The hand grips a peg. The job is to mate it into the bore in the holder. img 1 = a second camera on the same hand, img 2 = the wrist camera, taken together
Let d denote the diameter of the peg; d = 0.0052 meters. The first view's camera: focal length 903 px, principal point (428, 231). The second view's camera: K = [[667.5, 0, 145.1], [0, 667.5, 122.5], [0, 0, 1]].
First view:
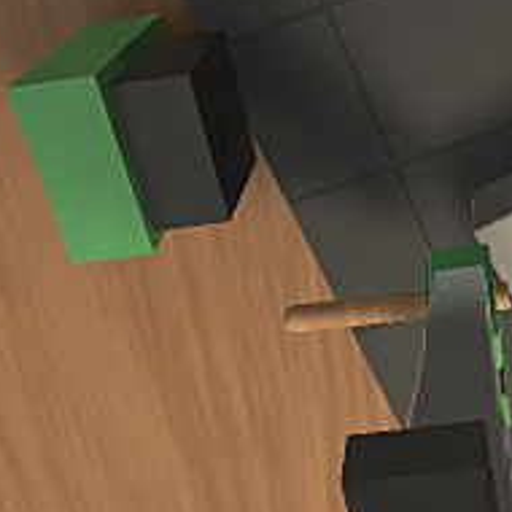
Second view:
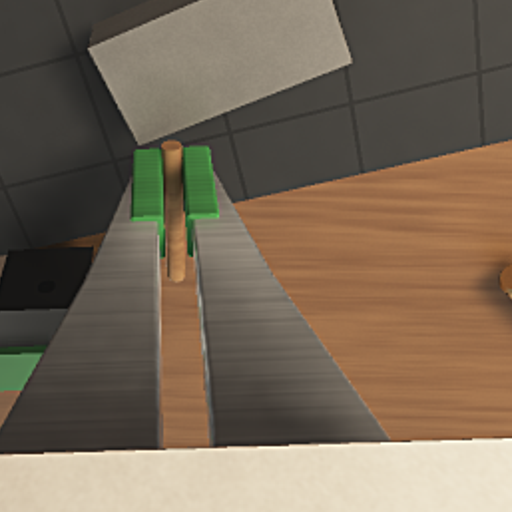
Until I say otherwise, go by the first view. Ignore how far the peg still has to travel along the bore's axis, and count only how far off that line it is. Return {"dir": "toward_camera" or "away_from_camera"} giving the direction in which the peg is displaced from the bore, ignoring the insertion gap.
{"dir": "away_from_camera"}
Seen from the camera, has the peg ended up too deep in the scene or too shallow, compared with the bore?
Too deep
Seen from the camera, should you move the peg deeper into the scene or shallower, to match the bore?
Shallower
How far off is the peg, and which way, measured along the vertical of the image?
34.8 mm toward the bottom
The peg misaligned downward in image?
Yes
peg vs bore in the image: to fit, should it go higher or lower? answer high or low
high
